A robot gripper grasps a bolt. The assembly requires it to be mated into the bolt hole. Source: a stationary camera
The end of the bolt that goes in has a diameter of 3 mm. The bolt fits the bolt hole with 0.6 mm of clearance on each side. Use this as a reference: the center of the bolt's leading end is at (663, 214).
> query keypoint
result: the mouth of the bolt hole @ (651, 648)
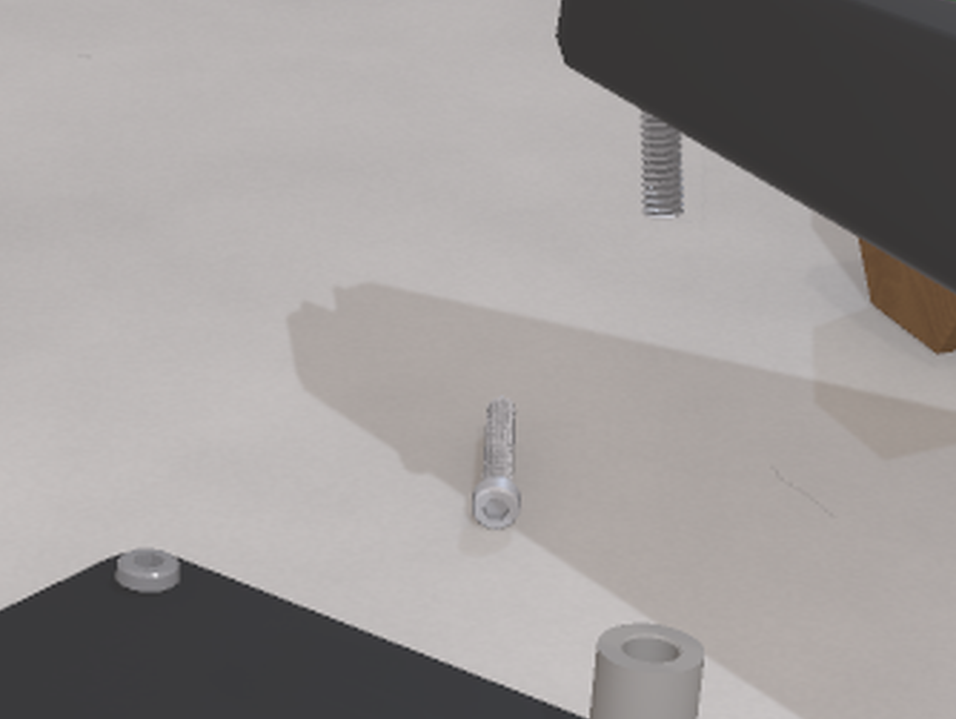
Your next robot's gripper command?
Swing the bolt's tail end 7 deg right and 4 deg closer to the camera, pivoting on its leading end. Shift the bolt 3 mm right and 2 mm closer to the camera. Then push it straight in.
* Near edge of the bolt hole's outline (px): (649, 661)
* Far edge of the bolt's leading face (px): (664, 208)
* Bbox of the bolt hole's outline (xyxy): [622, 635, 679, 661]
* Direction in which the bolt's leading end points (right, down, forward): [0.03, 0.96, 0.27]
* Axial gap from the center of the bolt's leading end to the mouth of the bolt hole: 33 mm
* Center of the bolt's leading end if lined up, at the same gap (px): (698, 225)
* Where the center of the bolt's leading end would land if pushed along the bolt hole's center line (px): (618, 634)
